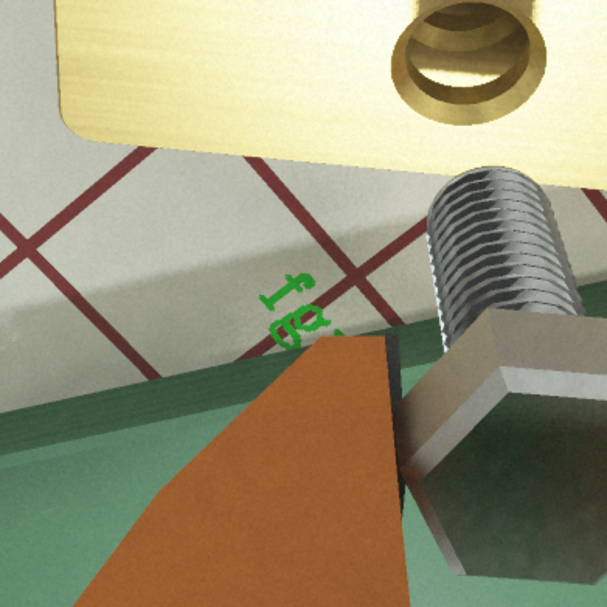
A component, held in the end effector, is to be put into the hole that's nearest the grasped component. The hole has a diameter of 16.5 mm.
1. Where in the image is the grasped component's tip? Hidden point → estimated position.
(487, 220)
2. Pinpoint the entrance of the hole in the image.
(468, 64)
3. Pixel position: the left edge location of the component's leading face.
(430, 227)
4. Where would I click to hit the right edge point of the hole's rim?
(531, 57)
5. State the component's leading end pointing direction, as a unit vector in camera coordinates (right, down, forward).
[0.00, -0.59, 0.81]
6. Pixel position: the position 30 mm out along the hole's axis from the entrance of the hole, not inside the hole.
(479, 224)
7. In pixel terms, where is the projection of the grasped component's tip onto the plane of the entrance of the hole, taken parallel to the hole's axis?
(478, 104)
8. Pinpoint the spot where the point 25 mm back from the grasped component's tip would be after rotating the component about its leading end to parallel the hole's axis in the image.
(499, 373)
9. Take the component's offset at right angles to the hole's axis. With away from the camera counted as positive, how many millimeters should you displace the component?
-7 mm
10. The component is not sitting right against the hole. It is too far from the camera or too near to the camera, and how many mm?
Too far from the camera, by 7 mm.
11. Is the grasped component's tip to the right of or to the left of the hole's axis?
right
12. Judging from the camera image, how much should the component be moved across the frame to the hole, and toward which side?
1 mm toward the left
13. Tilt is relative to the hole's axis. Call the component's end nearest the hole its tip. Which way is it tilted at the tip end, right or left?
left
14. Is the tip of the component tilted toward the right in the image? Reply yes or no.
no
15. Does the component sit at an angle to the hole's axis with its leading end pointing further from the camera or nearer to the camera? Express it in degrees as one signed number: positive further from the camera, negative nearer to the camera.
16
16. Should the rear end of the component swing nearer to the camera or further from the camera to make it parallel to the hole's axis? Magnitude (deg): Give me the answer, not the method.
16° further
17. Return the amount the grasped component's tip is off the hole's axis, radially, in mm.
7
